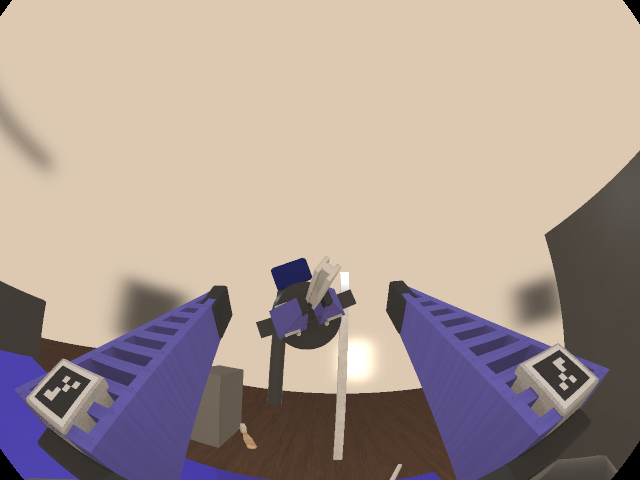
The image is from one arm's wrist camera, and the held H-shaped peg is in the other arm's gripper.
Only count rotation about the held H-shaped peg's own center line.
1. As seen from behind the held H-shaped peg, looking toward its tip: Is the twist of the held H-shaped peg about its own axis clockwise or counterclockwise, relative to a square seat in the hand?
clockwise

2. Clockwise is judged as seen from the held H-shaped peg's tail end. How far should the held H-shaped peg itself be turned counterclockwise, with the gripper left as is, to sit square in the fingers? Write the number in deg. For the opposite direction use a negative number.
32

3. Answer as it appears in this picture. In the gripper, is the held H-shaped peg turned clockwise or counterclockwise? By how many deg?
32 degrees counterclockwise
